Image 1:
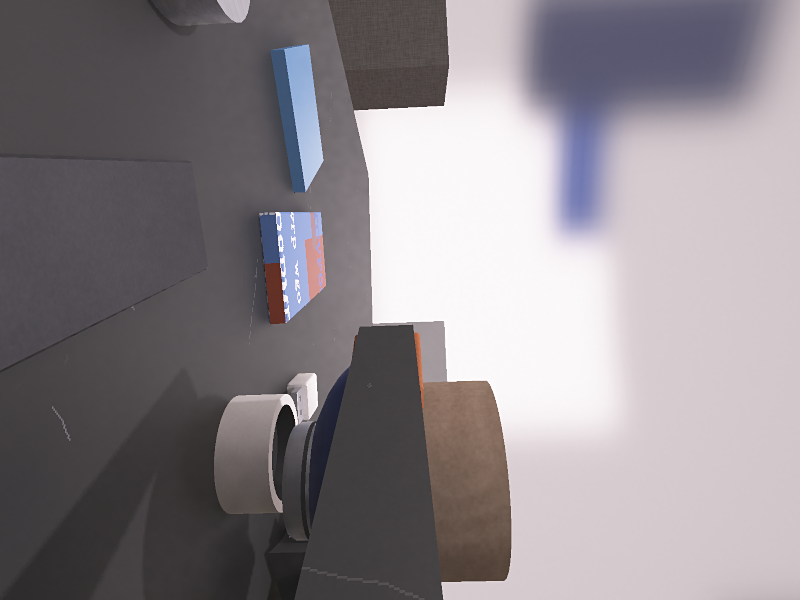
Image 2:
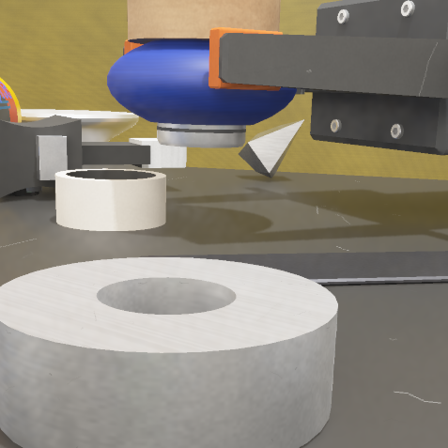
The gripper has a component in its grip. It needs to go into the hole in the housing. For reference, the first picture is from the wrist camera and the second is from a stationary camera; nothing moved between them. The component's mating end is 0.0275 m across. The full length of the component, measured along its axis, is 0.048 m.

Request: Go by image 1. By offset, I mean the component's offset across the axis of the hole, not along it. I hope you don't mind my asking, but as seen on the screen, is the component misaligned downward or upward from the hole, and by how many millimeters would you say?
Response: Downward, 7 mm
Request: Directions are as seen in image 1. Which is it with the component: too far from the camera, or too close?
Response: Too close to the camera, 28 mm.
